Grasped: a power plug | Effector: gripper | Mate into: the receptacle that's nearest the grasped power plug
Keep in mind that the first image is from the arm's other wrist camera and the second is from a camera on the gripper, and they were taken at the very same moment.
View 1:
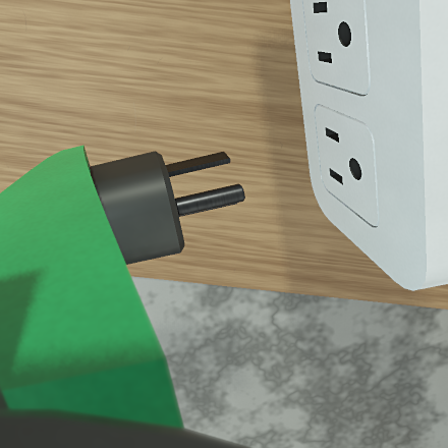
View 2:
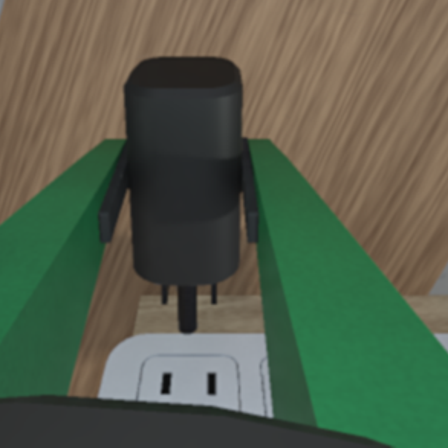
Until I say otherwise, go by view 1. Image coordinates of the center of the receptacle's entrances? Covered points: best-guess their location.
[343, 161]

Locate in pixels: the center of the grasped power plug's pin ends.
[236, 183]

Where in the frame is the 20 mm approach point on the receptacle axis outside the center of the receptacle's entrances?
[269, 178]

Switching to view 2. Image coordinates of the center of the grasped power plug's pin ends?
[188, 311]

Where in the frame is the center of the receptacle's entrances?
[188, 399]

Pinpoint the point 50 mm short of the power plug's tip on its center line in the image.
[185, 129]

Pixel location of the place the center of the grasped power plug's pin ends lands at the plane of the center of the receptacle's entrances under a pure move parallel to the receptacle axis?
[190, 399]

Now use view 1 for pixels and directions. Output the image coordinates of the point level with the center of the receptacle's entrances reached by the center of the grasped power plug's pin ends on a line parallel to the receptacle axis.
[343, 159]
